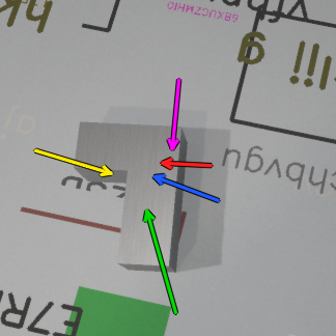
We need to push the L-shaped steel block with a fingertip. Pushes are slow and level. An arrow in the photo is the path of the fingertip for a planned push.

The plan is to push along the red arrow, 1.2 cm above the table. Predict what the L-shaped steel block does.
It slides, and turns counterclockwise by about 10° (seen from above).
